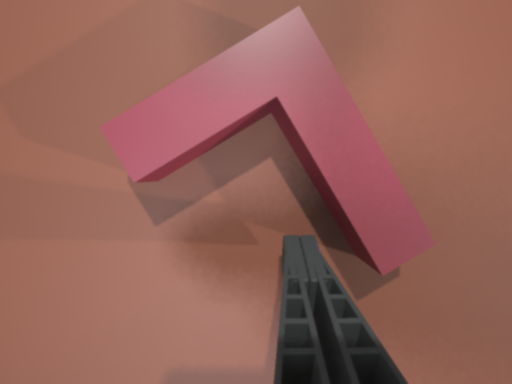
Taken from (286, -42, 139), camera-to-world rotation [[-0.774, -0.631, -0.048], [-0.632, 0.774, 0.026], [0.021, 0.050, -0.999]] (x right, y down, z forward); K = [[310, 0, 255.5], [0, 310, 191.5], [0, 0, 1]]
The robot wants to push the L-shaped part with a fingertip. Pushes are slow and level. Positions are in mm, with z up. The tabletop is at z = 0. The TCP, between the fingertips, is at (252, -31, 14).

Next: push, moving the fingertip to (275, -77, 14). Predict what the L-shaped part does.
It slides, and turns counterclockwise by about 25° (seen from above).

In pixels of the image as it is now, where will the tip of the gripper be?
(325, 125)
